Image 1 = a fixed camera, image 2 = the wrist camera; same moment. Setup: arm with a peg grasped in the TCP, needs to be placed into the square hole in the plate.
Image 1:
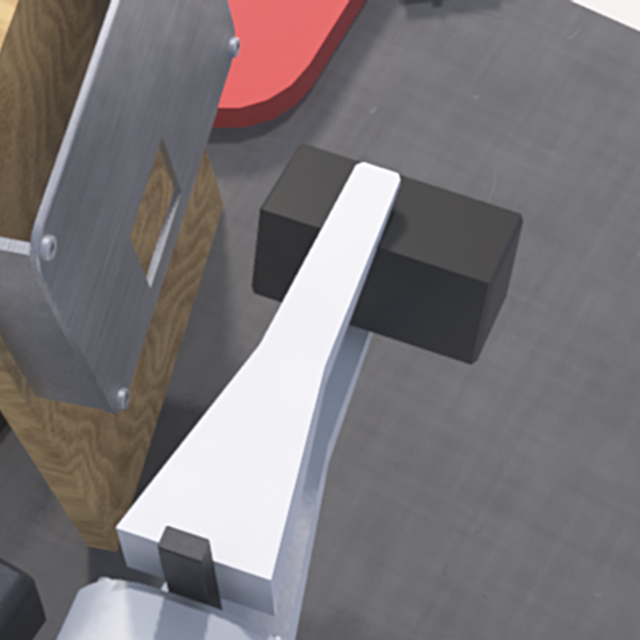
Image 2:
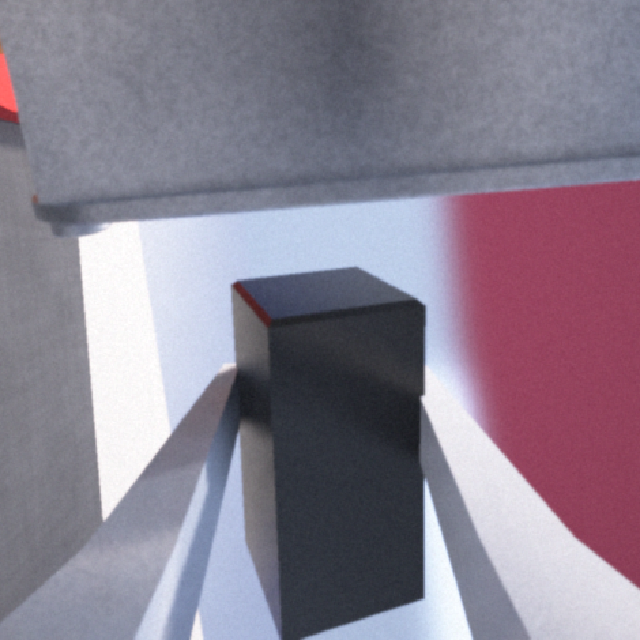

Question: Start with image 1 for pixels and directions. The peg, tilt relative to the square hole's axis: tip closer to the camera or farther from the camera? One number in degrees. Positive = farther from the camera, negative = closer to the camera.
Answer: -1
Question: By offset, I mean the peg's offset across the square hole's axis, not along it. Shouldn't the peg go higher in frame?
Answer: No
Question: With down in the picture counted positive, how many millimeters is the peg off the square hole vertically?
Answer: -5.0 mm
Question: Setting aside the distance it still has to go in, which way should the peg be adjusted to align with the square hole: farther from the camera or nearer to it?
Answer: Nearer
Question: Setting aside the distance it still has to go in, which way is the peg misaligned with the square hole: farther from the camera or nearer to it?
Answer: Farther
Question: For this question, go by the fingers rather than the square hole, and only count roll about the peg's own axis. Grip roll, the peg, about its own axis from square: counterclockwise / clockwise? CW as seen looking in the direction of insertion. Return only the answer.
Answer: Clockwise
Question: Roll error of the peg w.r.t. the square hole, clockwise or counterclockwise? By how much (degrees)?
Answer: 24° clockwise
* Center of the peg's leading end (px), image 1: (274, 216)
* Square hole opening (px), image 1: (156, 213)
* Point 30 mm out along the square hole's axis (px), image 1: (263, 233)
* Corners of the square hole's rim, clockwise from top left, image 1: (162, 136), (181, 191), (150, 288), (129, 237)
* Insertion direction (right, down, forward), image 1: [-0.98, -0.19, 0.09]
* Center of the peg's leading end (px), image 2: (320, 288)
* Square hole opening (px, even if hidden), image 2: (304, 135)
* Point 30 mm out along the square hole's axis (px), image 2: (320, 293)
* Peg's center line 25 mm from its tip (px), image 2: (323, 405)
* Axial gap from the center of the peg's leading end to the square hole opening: 31.3 mm
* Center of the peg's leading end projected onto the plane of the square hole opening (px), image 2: (304, 131)
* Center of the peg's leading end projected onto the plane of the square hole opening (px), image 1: (162, 195)
